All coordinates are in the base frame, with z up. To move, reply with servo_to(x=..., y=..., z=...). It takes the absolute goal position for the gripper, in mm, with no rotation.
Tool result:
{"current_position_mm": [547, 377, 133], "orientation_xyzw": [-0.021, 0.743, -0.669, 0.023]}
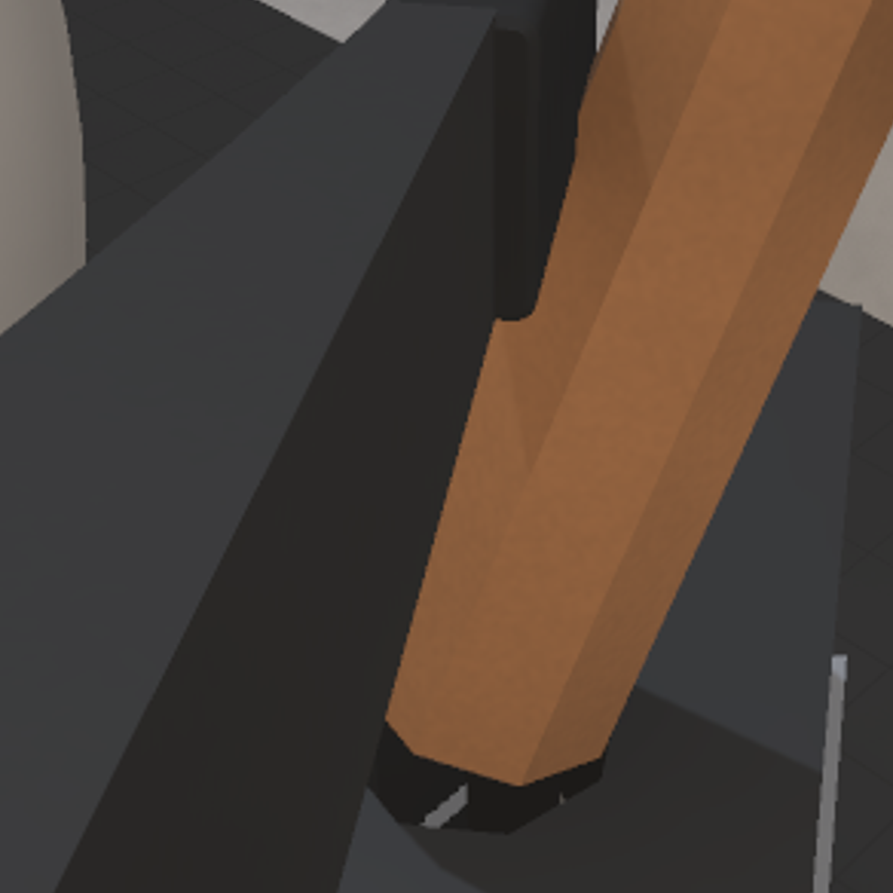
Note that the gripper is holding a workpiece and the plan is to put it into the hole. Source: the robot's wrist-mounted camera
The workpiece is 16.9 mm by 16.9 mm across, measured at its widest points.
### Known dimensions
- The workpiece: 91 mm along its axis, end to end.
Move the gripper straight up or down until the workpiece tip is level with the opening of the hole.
servo_to(x=547, y=377, z=130)
